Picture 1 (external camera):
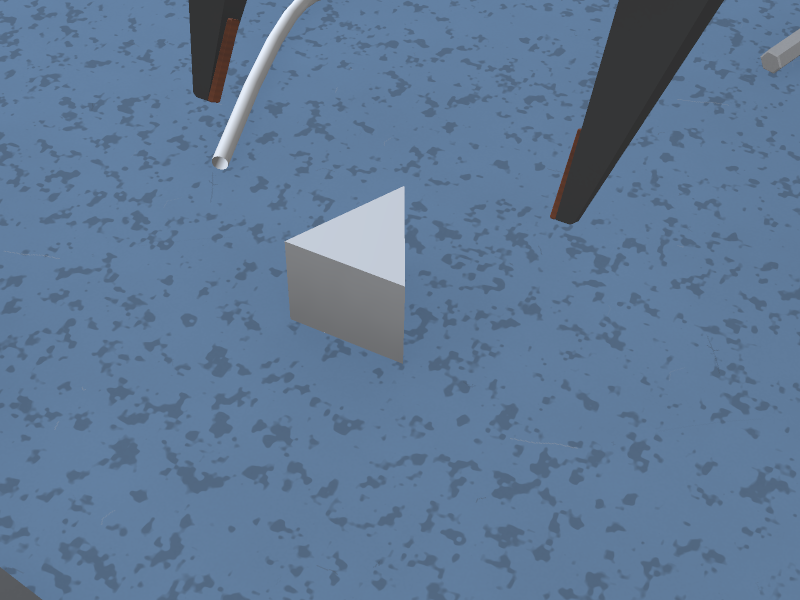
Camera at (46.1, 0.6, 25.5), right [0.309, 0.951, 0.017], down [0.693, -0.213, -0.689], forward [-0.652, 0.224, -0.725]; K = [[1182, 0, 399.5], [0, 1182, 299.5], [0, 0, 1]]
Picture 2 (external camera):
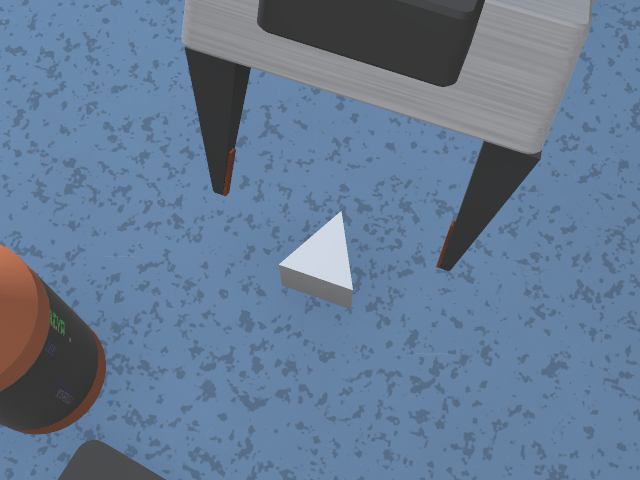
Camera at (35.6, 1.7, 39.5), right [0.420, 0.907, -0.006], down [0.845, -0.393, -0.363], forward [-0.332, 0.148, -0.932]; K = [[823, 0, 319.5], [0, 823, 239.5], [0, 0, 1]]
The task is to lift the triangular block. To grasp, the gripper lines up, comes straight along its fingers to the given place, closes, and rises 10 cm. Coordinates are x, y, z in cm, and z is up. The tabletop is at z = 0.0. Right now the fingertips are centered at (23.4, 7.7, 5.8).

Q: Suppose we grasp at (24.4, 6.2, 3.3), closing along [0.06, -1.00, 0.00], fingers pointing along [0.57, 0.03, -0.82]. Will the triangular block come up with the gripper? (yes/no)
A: no
